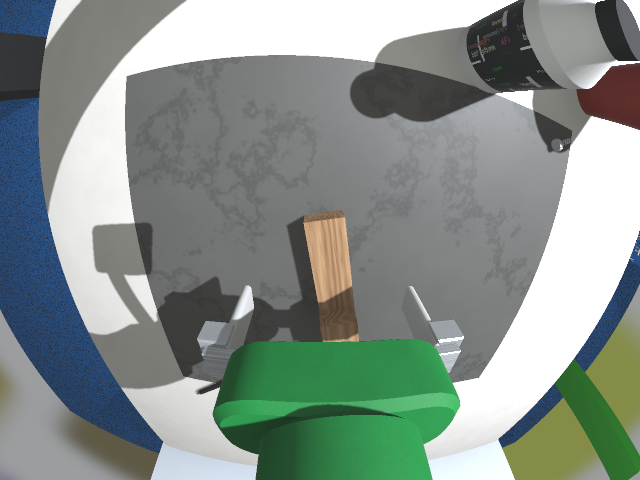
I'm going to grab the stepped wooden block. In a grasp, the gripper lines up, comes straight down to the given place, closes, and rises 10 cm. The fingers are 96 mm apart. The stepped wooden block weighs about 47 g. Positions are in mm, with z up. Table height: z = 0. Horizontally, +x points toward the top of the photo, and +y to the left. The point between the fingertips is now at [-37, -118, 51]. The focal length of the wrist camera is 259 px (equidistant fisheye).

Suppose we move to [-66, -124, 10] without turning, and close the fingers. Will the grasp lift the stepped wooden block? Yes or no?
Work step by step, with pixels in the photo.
Open fingertips: [274, 296] and [390, 296]
Their height above the table: 10 mm
Way in: clear.
The fingers overlap it by 28 mm from their tips.
Width at the pads: 30 mm
Once gripped, the pads press on it about 5° from head-on.
Weight: about 47 g
Center of mass: [335, 299], 5 mm horizontally from the middle of where it's gripped
The pads can hold that.
Answer: Yes

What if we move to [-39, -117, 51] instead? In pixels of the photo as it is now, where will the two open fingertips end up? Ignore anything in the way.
[251, 300] and [400, 301]
